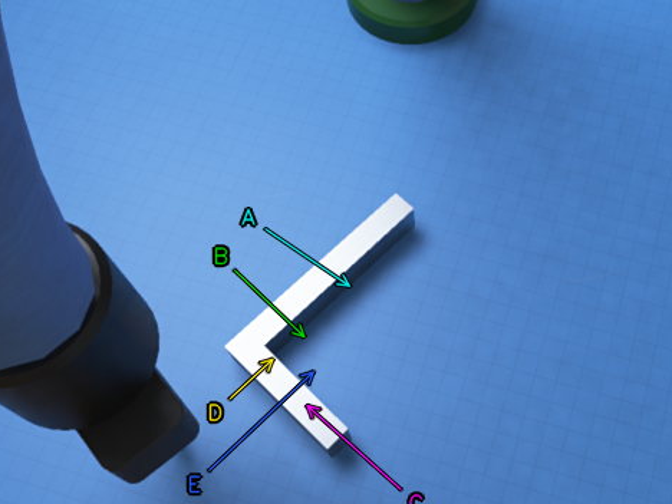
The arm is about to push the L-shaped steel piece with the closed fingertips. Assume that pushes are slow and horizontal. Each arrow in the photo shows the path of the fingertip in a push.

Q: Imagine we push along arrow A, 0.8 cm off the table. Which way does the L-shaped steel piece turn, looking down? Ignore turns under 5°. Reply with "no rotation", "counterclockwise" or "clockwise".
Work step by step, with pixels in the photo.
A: The push goes from (265, 229) to (349, 285).
In the photo, it goes mostly right.
The center of mass is at (316, 321).
The push's line passes above the center of mass.
Pushing right, above the center of mass, turns it clockwise.
Answer: clockwise
